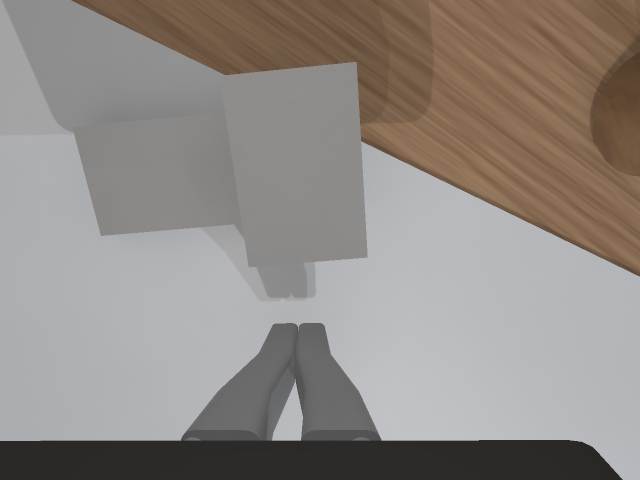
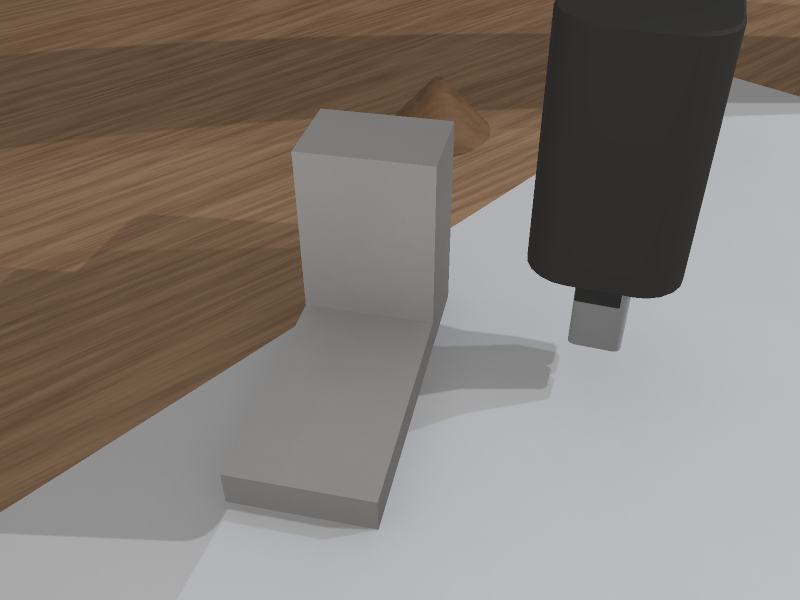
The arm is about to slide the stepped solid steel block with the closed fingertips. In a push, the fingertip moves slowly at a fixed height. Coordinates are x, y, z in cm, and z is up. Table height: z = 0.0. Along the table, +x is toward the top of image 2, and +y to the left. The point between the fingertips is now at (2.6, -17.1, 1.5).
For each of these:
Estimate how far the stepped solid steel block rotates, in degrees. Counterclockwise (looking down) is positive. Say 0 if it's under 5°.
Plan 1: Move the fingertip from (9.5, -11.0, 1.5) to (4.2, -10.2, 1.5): 15
